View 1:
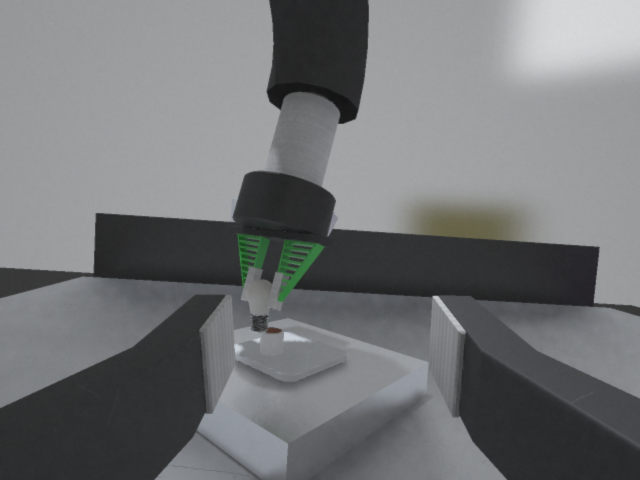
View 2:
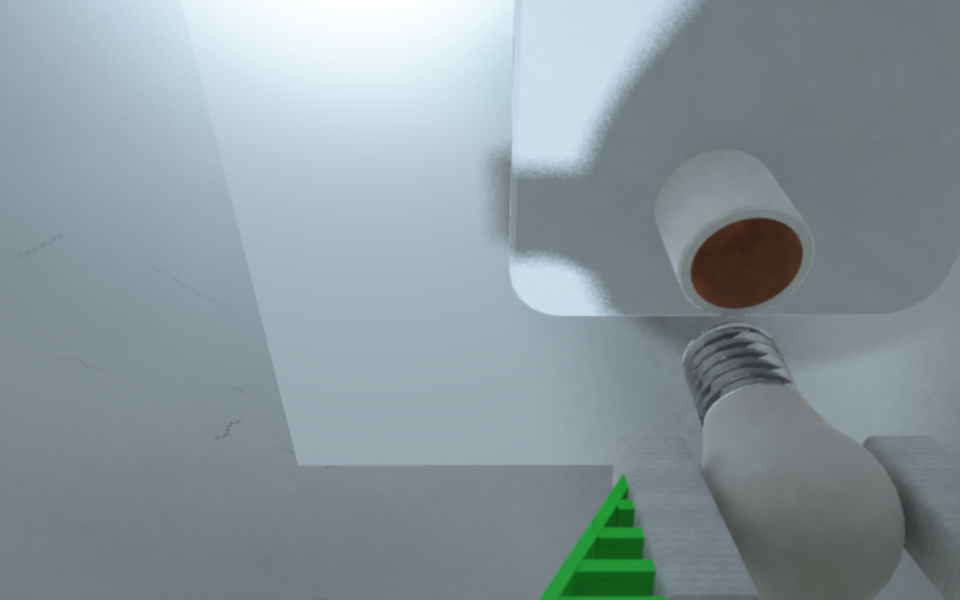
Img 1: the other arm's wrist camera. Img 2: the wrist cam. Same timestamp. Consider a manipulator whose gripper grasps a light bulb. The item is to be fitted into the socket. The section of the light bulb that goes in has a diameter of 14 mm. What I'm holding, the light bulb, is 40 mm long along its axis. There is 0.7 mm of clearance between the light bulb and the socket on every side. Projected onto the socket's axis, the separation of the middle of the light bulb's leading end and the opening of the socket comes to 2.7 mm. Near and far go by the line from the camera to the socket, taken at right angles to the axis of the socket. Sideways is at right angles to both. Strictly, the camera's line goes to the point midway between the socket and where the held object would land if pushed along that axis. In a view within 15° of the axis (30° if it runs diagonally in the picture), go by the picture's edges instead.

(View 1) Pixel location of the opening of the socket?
(272, 330)
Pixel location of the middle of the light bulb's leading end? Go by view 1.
(258, 330)
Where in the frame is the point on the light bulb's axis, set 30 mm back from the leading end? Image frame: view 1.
(261, 292)
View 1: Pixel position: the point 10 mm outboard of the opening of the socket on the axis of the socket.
(273, 318)
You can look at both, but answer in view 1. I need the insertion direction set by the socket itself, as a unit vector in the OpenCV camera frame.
[-0.07, 1.00, 0.05]
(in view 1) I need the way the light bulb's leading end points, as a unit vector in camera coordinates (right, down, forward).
[-0.07, 1.00, 0.05]
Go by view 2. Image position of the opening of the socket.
(746, 265)
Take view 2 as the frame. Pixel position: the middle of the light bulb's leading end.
(727, 354)
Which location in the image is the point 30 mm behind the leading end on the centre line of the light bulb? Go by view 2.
(797, 525)
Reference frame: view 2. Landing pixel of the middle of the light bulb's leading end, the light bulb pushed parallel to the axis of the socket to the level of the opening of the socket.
(722, 343)
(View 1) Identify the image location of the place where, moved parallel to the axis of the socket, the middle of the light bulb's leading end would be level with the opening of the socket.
(258, 333)
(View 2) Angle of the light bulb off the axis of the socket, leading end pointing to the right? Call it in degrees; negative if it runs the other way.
0
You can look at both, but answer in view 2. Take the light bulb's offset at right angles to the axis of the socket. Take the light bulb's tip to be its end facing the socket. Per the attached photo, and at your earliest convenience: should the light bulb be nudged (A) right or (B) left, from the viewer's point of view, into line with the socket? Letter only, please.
A
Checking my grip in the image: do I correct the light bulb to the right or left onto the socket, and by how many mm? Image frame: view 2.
Right, 7.5 mm
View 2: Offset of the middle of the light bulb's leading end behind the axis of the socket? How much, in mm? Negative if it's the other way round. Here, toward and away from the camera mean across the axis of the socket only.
12.2
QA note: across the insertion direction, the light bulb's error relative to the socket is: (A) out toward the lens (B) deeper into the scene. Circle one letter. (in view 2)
B
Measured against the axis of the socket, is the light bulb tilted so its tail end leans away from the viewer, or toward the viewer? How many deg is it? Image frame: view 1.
0°
